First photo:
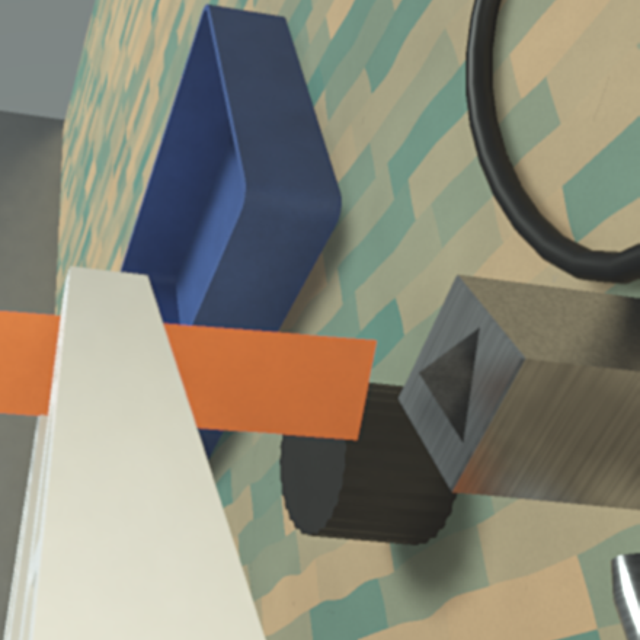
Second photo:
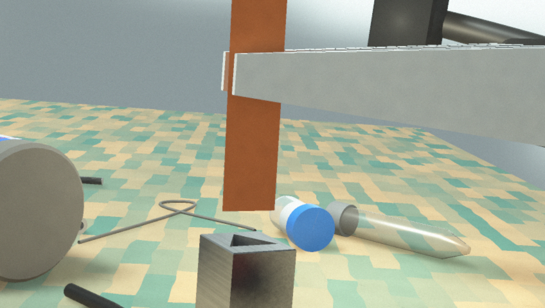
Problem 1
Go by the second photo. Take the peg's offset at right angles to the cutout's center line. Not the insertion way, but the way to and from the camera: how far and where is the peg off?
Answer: 6 mm too close to the camera

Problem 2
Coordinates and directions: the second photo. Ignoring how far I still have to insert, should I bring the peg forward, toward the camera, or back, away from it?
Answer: I should bring it back.

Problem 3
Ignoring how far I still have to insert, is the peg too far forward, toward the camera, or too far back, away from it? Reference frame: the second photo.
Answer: It's too far forward.

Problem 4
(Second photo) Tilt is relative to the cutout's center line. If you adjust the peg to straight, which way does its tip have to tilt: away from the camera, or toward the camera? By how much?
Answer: Toward the camera, 6 degrees

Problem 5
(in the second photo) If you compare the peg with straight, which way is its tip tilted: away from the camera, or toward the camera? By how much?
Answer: Away from the camera, 6 degrees

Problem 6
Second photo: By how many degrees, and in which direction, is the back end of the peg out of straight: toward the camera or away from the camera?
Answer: 6°, toward the camera

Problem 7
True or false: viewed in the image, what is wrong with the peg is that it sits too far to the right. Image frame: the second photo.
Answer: False

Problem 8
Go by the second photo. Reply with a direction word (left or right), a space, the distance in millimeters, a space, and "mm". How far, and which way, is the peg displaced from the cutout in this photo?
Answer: left 2 mm

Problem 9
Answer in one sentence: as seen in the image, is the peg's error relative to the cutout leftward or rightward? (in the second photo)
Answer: Its error is leftward.
